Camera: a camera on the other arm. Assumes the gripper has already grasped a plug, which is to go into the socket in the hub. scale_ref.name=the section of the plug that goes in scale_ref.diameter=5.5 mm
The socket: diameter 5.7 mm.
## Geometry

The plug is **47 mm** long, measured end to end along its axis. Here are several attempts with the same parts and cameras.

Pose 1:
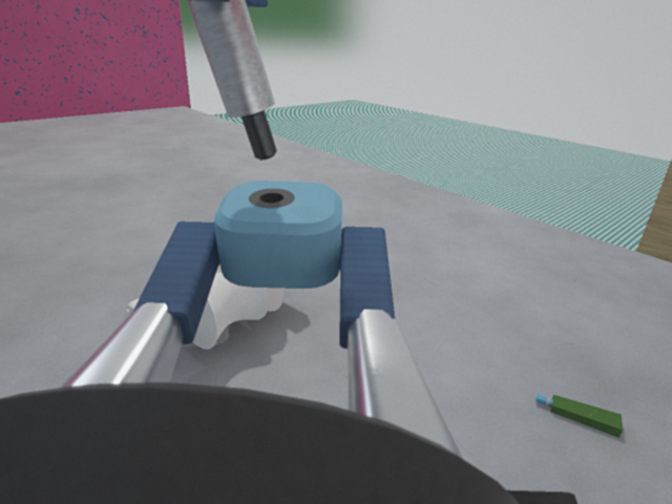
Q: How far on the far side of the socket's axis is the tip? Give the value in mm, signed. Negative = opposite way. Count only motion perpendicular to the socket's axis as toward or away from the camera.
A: 3.8

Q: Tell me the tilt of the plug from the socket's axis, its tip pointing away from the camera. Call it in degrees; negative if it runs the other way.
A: -5

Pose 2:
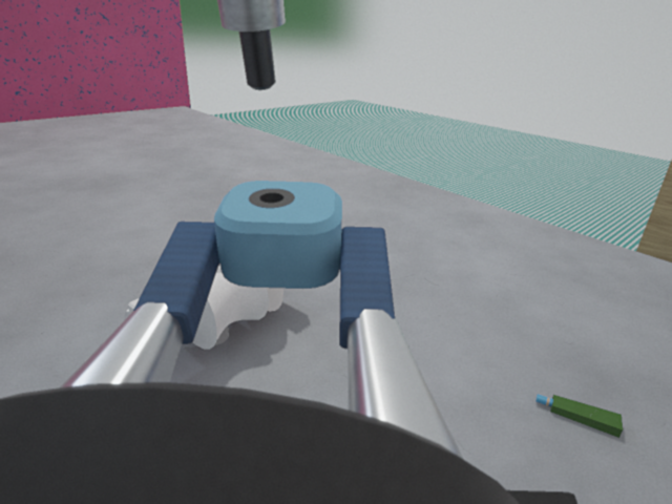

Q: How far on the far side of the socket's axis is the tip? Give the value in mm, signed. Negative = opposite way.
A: -7.2

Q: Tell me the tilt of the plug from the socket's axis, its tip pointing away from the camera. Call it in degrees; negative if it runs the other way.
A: 8

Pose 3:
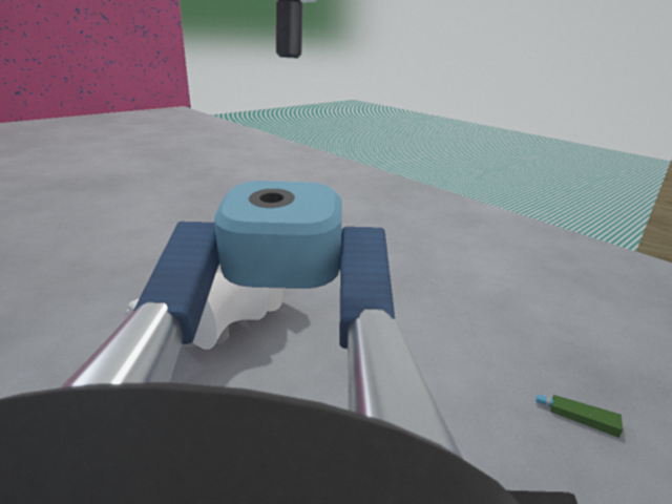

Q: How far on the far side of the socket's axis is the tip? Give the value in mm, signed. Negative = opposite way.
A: 5.2

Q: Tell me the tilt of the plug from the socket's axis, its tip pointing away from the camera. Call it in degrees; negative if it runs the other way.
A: -9

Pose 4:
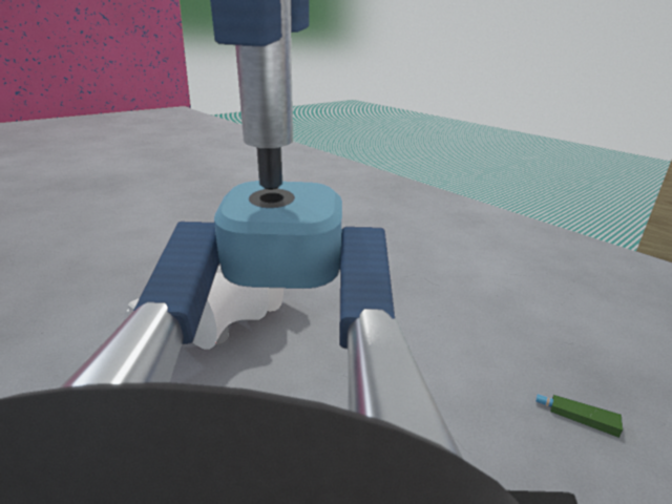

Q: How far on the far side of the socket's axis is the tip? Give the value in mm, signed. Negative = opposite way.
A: 0.0

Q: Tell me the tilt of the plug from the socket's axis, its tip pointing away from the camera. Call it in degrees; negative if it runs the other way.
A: 0

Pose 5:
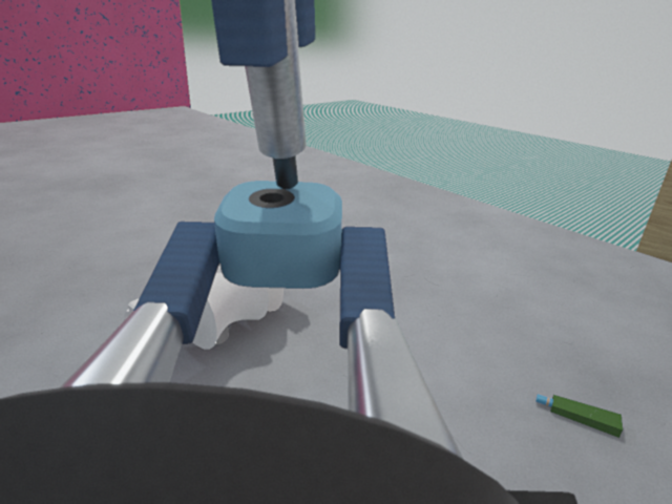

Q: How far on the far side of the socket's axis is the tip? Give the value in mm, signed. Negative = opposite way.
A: 4.9

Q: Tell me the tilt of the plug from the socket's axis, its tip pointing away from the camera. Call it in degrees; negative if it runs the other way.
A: 12

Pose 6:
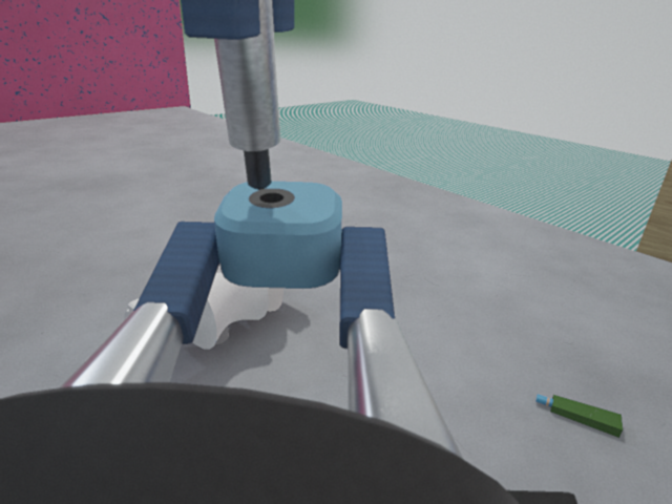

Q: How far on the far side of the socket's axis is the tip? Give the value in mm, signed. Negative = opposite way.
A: -1.5

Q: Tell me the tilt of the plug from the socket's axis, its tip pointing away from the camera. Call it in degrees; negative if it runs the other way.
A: 6

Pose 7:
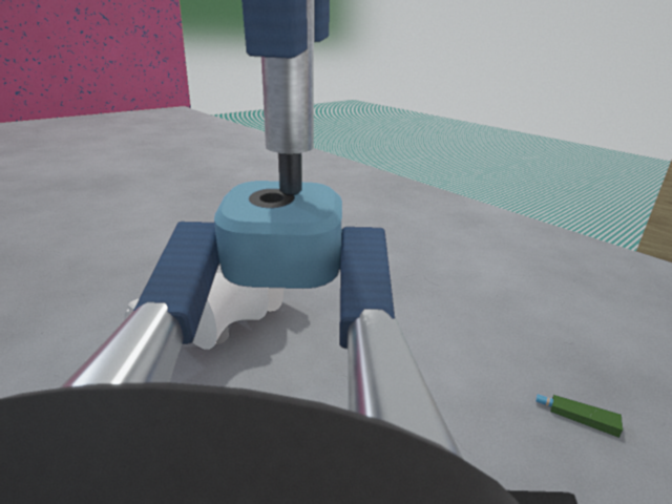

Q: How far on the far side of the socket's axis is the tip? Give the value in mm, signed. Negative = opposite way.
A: 1.0

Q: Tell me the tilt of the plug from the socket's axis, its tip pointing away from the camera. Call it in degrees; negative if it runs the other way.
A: -4

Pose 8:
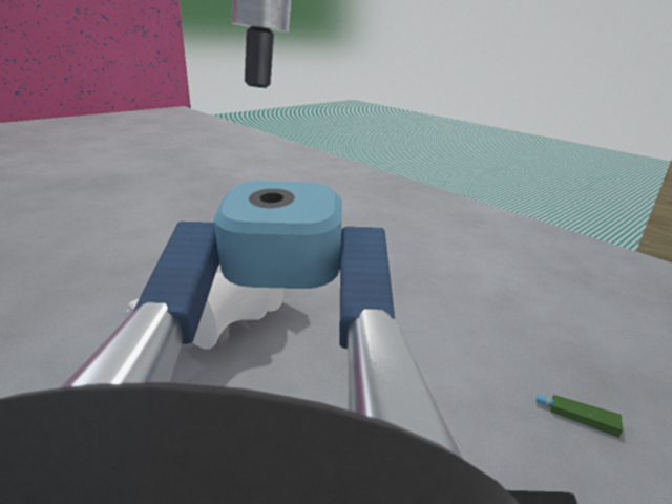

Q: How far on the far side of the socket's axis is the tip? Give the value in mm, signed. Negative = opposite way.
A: 0.5

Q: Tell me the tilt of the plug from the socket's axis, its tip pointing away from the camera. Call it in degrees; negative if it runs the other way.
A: -8
